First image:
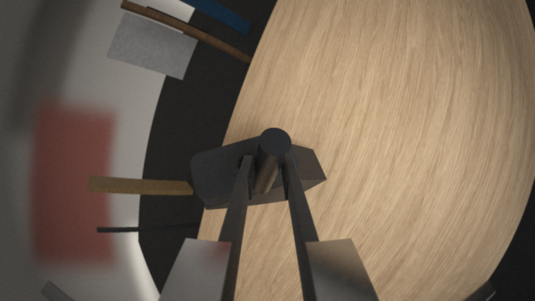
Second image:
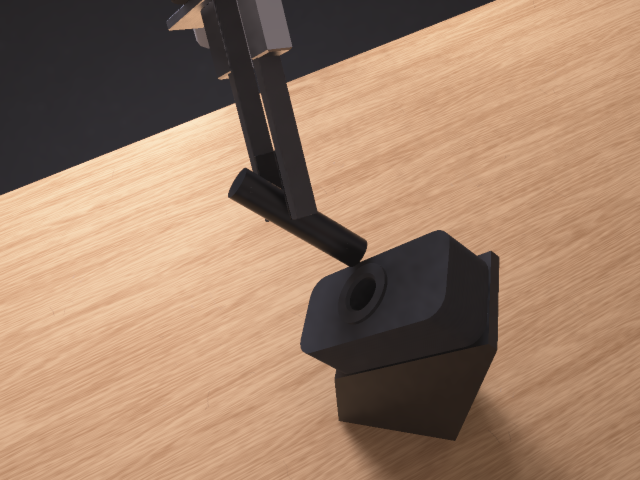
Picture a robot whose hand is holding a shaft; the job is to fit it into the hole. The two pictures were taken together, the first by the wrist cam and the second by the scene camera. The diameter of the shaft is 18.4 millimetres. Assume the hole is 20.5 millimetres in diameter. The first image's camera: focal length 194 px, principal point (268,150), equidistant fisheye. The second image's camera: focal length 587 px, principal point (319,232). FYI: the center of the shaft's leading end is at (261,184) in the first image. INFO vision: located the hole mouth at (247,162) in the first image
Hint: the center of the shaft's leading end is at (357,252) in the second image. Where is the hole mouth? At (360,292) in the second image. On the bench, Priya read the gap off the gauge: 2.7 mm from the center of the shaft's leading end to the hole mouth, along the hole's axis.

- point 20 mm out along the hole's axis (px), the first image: (246,154)
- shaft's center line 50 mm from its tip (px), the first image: (268,163)
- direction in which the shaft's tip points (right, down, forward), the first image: [-0.13, 0.46, 0.88]
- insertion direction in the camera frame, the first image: [-0.03, 0.45, 0.89]
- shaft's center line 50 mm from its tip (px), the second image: (286,211)
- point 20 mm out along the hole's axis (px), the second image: (333,275)
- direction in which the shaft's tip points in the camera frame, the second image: [0.80, 0.47, 0.38]
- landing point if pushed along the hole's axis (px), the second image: (360,255)
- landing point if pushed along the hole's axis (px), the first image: (261,185)
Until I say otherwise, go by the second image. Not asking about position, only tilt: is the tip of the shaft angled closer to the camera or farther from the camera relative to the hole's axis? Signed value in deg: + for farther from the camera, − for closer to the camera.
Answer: -5
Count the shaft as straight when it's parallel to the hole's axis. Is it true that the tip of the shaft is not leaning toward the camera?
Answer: No
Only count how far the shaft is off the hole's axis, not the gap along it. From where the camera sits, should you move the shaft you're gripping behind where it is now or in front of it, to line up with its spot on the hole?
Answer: In front
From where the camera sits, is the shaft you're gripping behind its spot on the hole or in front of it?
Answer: Behind
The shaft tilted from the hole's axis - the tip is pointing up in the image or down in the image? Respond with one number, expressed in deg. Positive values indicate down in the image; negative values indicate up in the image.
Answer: -3
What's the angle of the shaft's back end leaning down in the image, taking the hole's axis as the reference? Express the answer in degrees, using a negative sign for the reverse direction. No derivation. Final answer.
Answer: 3
